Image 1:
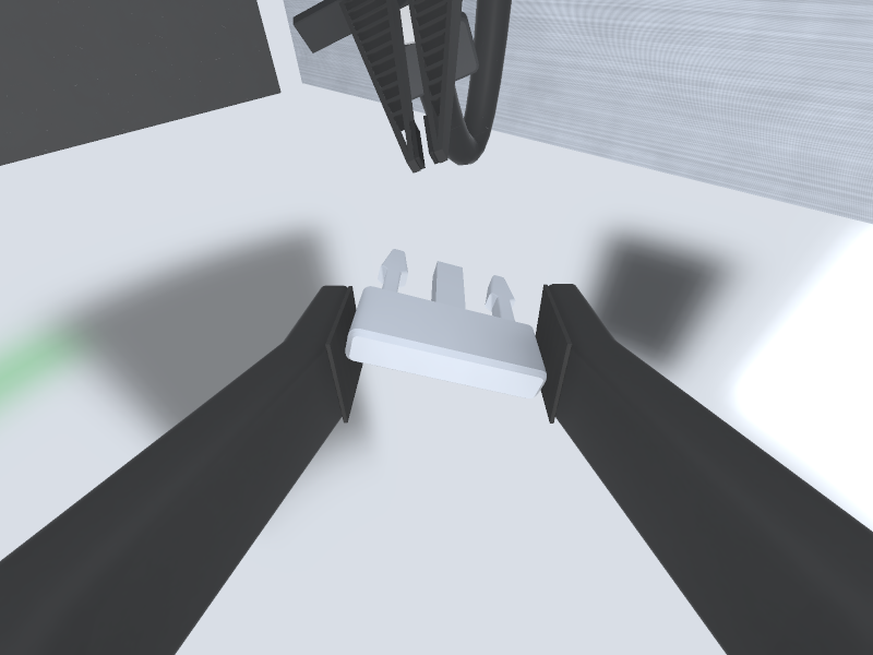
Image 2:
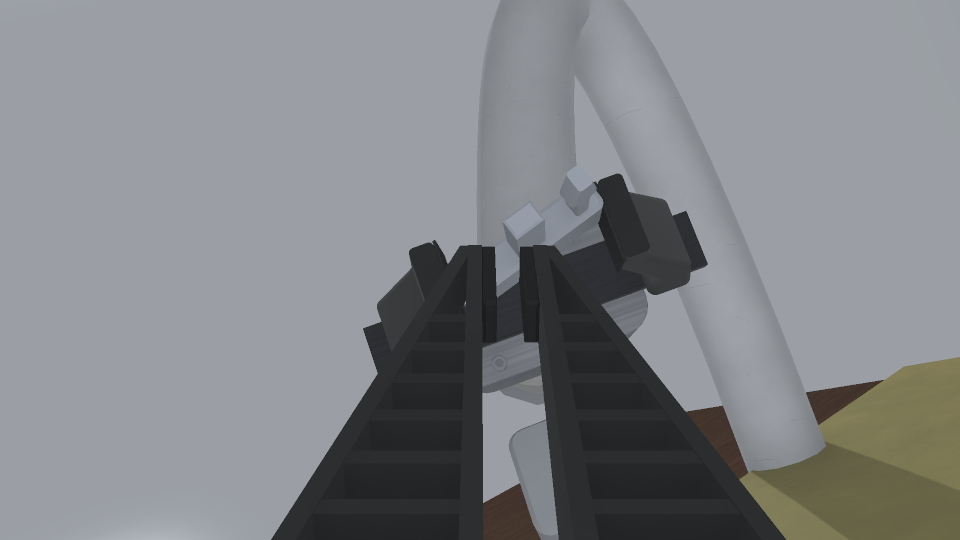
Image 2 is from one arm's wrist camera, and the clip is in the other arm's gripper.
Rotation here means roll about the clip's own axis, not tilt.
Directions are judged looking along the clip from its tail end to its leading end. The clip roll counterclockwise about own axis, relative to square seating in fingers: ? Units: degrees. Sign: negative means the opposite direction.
-17
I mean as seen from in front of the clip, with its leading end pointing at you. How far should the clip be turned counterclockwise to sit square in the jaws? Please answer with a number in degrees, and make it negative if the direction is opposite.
-17
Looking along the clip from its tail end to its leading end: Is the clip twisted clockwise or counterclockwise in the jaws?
Clockwise
